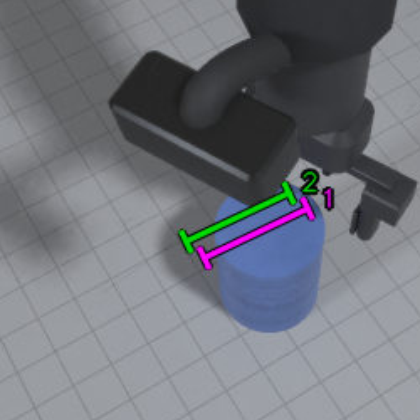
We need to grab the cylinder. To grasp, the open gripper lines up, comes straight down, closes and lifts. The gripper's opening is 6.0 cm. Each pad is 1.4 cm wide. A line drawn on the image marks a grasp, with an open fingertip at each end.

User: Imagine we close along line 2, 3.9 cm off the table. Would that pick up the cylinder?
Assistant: No
